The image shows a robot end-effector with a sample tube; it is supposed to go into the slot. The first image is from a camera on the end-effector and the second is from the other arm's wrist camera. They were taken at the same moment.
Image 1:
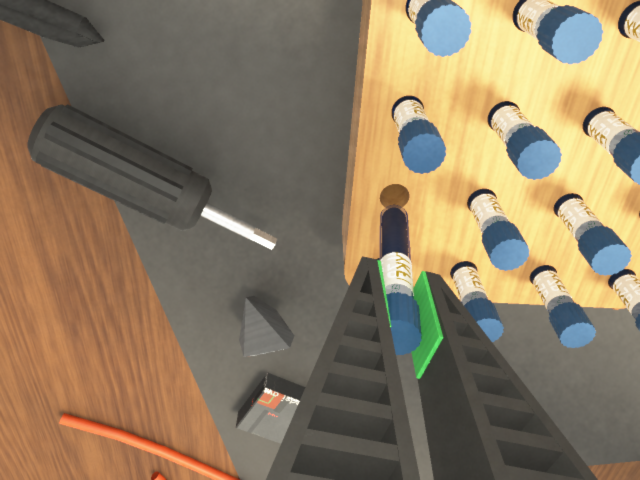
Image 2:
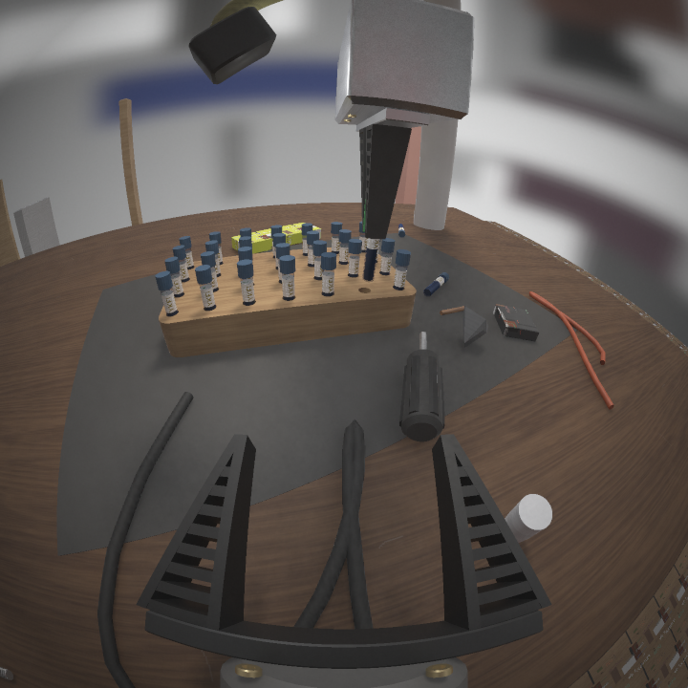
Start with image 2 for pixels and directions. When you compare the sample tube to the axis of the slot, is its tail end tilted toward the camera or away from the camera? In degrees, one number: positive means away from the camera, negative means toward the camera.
-5
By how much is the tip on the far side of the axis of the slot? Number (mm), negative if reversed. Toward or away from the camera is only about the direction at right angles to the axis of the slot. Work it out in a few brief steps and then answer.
Image 2: tip at (368, 279), slot at (364, 290)
Image 1: tip at (393, 215), slot at (394, 197)
Let g be the gap along the axis, d the offset away from image 2's camera, and s the offset to the right in image 2
s ≈ 1.8 mm
In image 2 it looks 8.5 mm out along the axis: 0.9 g + 0.44 d = 8.5
In image 1 it looks -1.6 mm across the axis (right is positive): 0.75 d - 0.66 s = -1.6
Solving: g = 9.7 mm, d = -0.5 mm
Answer: -0.5
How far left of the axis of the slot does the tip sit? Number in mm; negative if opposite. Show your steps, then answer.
Tip at (368, 279), slot at (364, 290)
Gap along the axis ≈ 9.8 mm
Pushed straight in, it lands at (366, 290)
Its miss has a component of 2.3 px right
Scale that way ≈ 1.28 px/mm
Offset = 2.3 / 1.28 = 1.8 mm
Answer: -1.8
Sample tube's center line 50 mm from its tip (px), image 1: (396, 320)
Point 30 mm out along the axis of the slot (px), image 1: (406, 247)
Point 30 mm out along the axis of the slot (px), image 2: (367, 254)
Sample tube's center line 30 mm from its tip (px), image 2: (372, 243)
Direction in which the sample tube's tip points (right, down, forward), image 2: [-0.07, 0.74, 0.67]
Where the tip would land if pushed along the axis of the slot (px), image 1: (390, 200)
